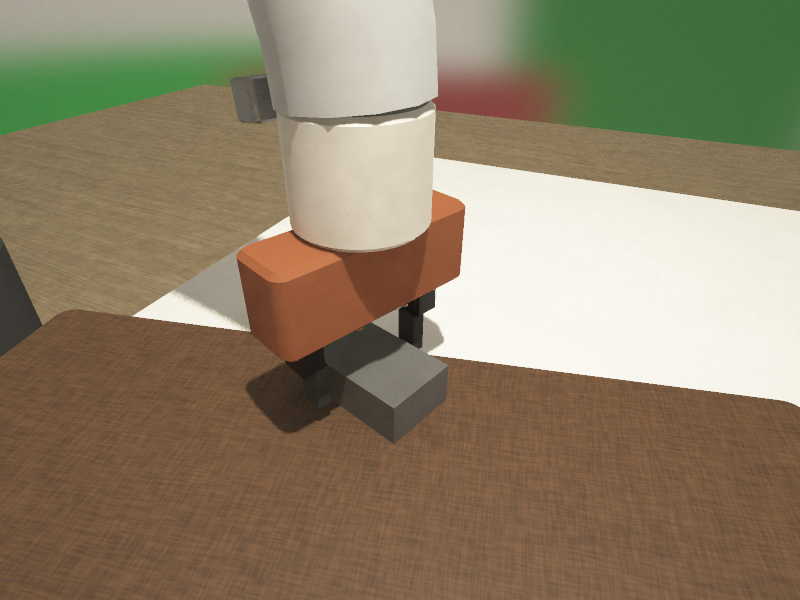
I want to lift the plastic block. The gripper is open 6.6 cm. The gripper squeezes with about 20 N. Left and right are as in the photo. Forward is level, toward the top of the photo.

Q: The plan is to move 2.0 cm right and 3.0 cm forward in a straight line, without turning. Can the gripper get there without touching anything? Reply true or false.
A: false
